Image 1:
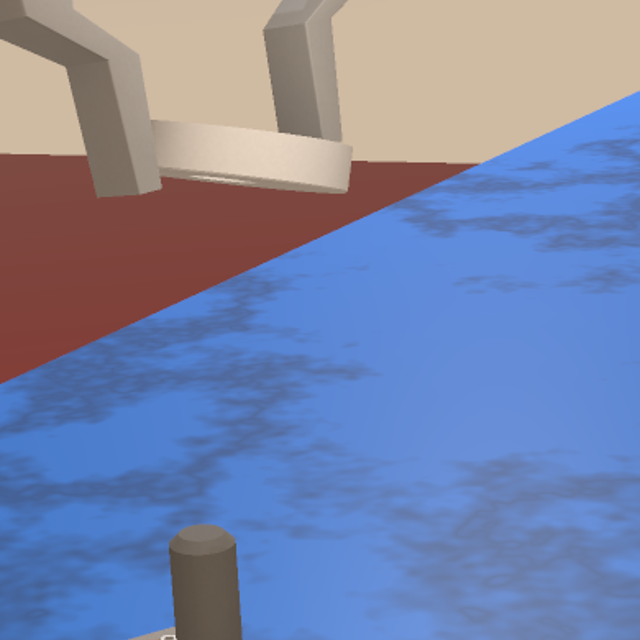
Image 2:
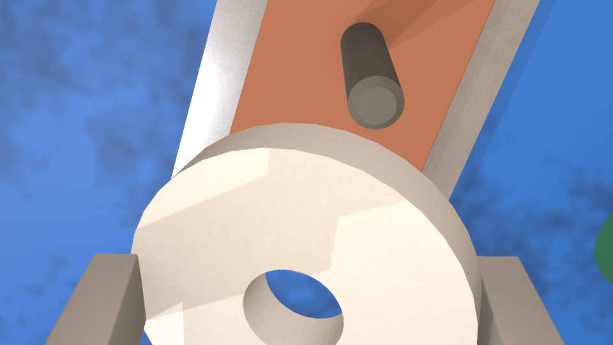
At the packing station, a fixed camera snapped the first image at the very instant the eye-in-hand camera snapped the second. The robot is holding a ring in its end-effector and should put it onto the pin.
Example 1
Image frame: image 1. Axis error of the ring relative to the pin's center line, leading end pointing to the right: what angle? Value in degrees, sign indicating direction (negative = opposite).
-11
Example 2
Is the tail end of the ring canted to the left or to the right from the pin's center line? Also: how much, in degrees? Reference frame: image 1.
11 degrees right
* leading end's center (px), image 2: (310, 278)
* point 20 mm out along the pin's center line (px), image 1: (193, 425)
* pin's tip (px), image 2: (376, 106)
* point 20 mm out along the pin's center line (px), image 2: (385, 144)
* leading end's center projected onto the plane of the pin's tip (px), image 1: (246, 508)
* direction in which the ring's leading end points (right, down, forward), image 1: [-0.11, 0.99, 0.05]
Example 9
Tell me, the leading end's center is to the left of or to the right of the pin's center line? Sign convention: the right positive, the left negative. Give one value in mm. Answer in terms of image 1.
+8.3
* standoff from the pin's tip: 61.0 mm
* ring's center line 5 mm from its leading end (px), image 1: (227, 151)
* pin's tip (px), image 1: (201, 532)
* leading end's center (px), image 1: (224, 179)
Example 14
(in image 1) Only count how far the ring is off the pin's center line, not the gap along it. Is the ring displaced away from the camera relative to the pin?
Yes
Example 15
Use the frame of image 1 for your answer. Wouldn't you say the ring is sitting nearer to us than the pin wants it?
No
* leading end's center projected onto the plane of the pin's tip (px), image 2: (312, 111)
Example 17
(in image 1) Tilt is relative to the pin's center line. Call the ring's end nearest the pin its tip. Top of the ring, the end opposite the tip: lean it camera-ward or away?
Camera-ward
